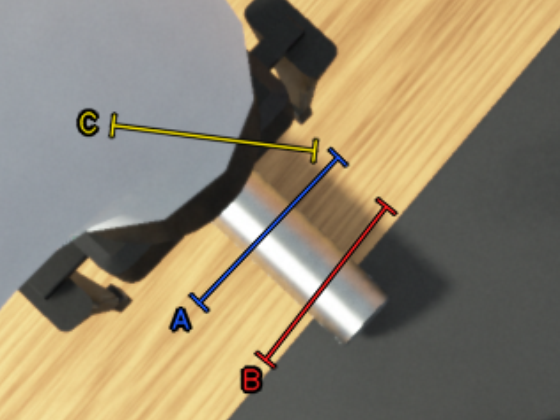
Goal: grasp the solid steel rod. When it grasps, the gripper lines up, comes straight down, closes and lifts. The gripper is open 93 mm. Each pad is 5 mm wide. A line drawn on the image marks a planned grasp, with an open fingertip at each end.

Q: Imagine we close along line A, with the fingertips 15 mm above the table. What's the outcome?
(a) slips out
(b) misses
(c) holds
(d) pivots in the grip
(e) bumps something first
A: c
